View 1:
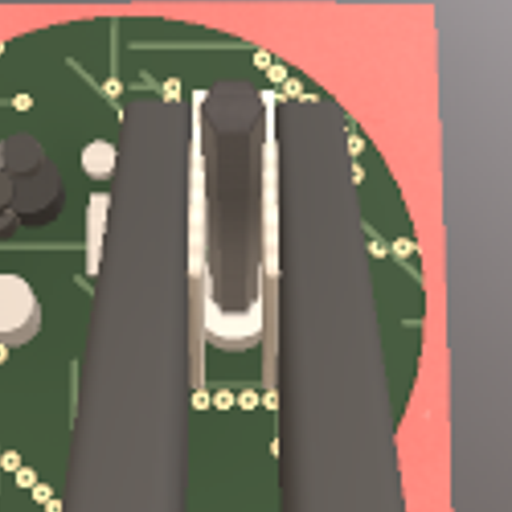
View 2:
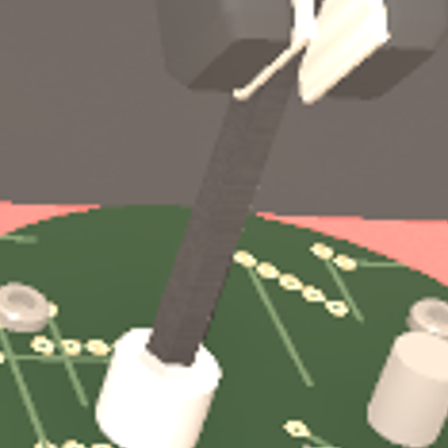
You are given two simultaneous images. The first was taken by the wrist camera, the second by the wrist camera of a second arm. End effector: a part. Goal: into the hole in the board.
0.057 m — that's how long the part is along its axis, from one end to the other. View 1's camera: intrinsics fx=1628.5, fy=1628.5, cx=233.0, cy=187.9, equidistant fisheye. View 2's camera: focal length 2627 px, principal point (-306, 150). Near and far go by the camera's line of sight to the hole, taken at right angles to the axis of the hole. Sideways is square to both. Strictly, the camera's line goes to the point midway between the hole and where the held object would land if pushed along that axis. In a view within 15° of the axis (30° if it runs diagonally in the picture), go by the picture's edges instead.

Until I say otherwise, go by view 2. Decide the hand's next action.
It's lined up and straight, so slide it straight in.
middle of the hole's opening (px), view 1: (234, 296)
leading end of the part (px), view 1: (234, 294)
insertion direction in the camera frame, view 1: [0.00, 0.29, 0.96]
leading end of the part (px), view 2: (171, 351)
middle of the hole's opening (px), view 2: (167, 361)
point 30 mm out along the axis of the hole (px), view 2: (275, 53)
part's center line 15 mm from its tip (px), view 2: (223, 203)
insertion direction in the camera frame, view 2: [-0.17, 0.81, 0.56]
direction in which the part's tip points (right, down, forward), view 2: [-0.17, 0.81, 0.56]
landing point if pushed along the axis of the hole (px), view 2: (167, 361)
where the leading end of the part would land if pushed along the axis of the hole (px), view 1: (234, 297)
